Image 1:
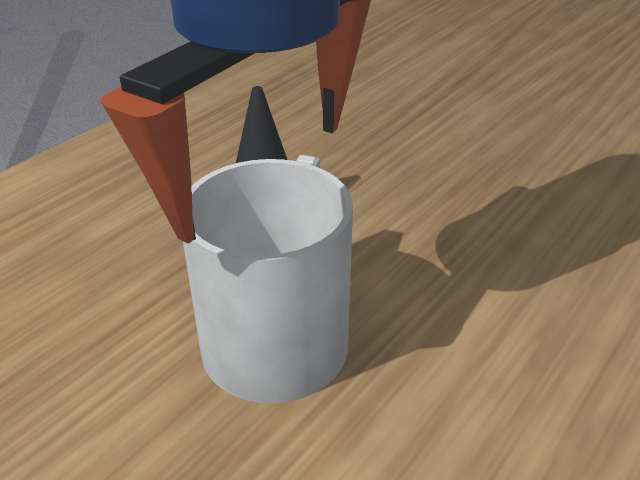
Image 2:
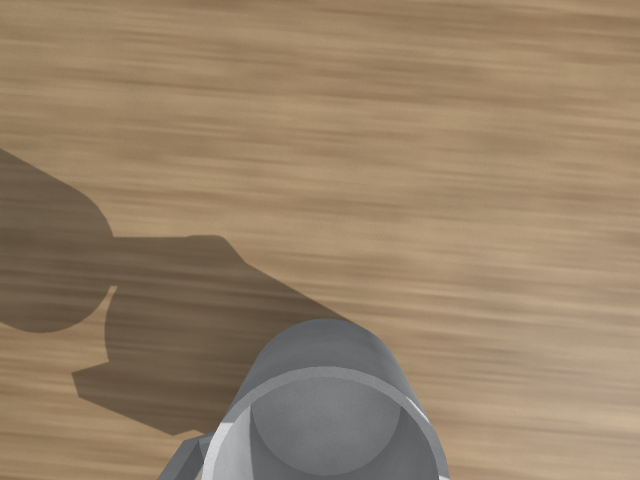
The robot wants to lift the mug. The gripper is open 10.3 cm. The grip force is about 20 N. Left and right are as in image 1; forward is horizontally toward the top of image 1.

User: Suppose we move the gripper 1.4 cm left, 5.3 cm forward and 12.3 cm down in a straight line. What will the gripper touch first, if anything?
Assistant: The mug
